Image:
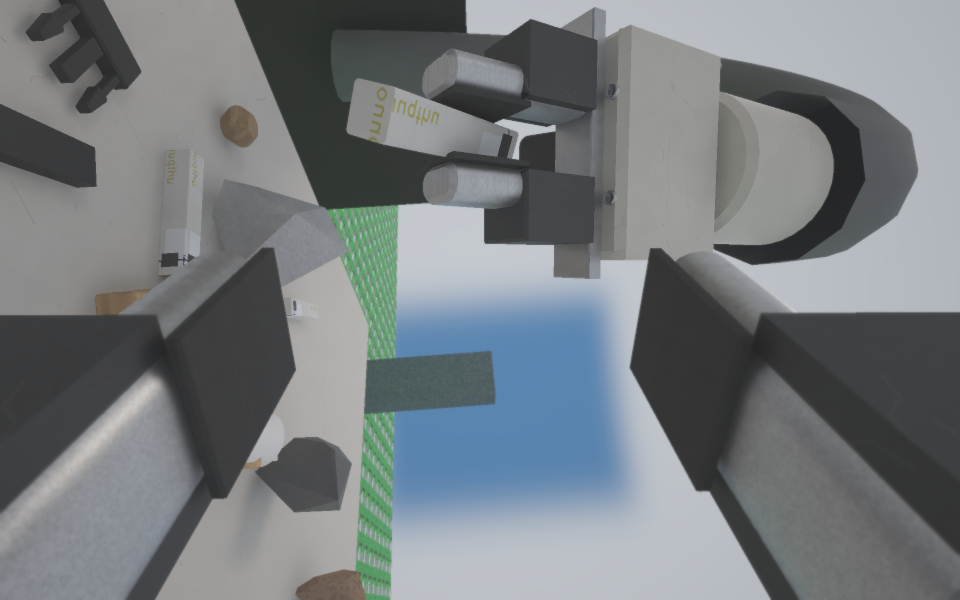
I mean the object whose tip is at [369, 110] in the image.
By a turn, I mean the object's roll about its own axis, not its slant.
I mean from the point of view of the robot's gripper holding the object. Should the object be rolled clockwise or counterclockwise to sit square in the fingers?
clockwise
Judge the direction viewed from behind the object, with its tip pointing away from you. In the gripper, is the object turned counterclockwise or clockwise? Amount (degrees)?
counterclockwise, 19 degrees
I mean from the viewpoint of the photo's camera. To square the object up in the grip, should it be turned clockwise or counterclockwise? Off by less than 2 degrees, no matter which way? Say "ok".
counterclockwise
